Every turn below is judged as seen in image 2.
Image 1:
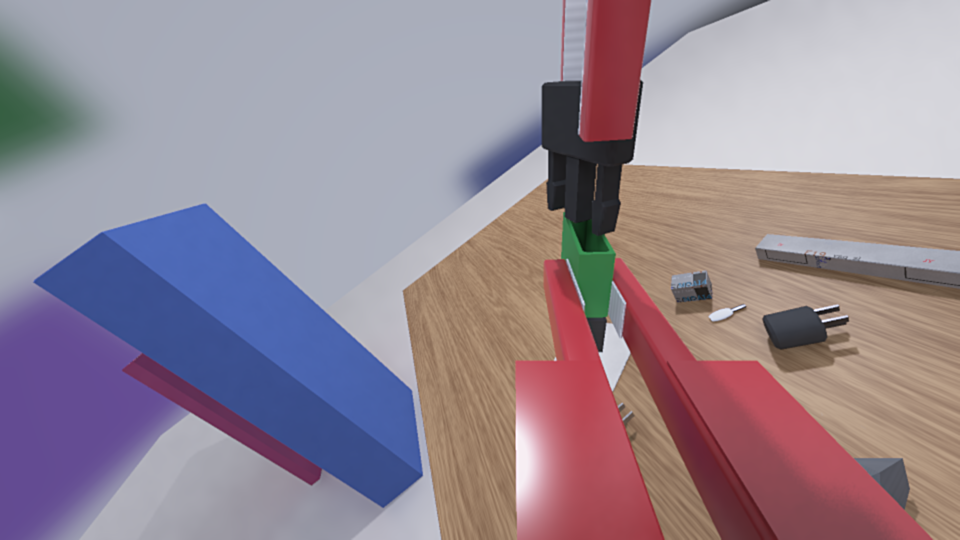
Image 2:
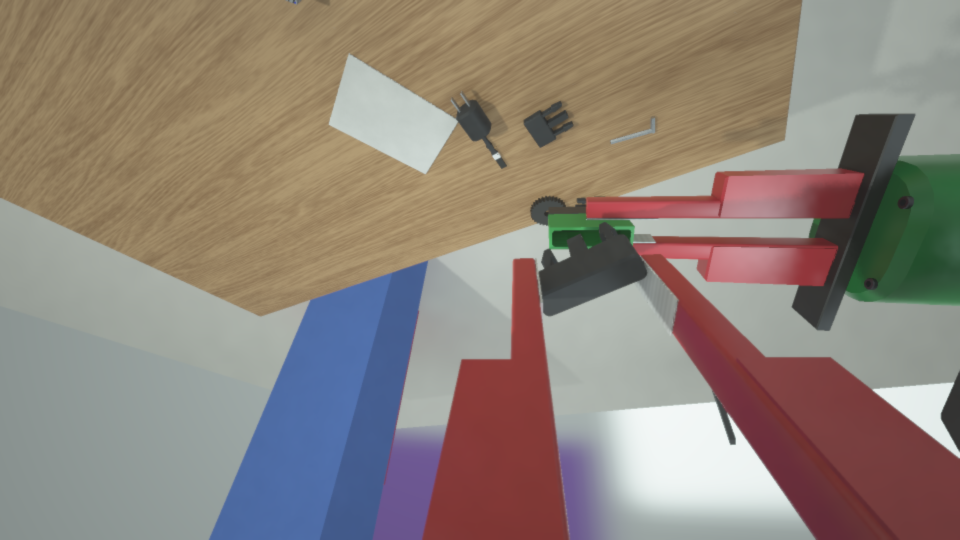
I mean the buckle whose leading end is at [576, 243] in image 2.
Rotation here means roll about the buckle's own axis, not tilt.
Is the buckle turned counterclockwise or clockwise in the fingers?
Counterclockwise
